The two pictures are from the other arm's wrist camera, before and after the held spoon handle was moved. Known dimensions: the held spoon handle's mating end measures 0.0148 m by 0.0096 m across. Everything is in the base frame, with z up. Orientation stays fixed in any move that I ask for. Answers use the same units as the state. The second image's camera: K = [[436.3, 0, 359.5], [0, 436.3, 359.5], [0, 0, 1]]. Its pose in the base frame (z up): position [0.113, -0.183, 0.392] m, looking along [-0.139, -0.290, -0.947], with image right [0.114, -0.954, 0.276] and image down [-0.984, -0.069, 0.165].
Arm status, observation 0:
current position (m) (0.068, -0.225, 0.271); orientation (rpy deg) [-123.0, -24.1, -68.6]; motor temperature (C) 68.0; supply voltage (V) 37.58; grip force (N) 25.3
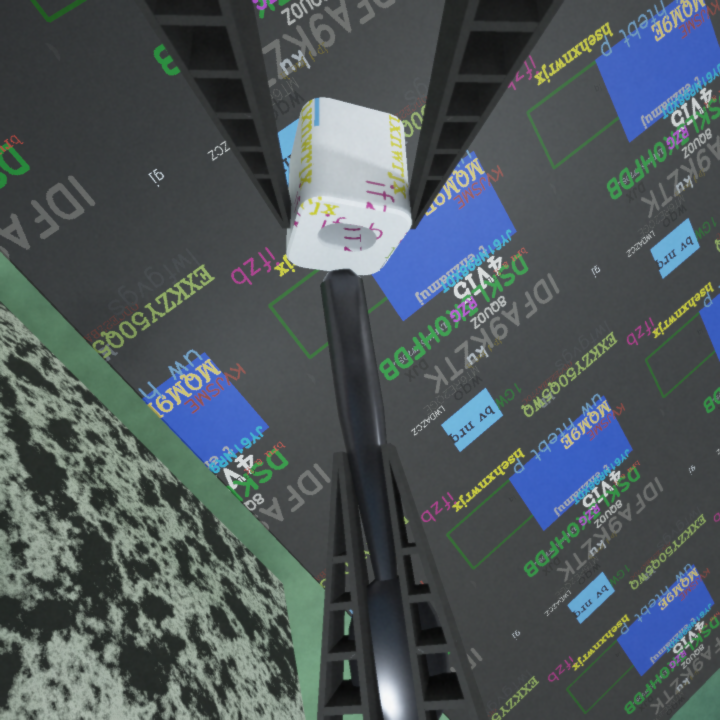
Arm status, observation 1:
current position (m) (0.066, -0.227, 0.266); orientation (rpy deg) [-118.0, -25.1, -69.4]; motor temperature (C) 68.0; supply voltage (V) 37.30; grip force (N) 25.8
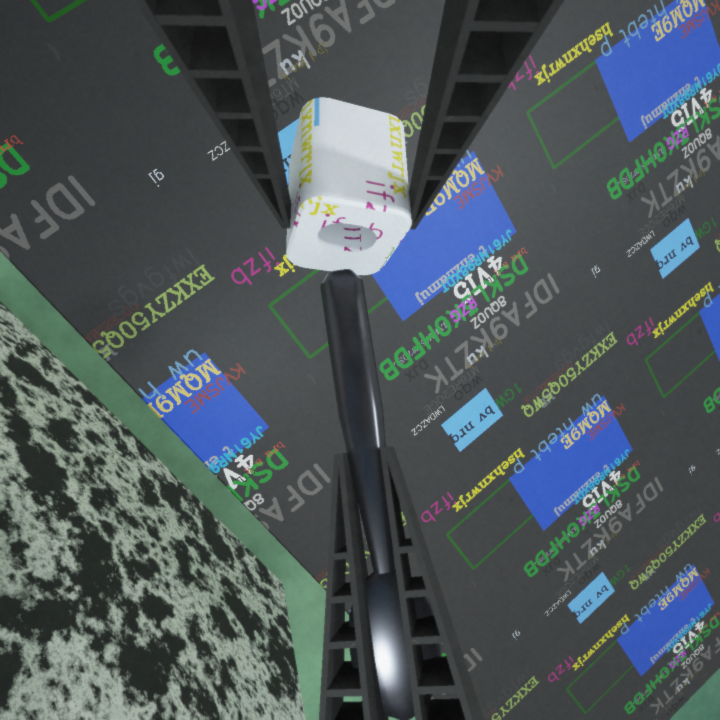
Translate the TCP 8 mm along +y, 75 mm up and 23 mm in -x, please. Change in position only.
(-0.023, 0.008, 0.075)
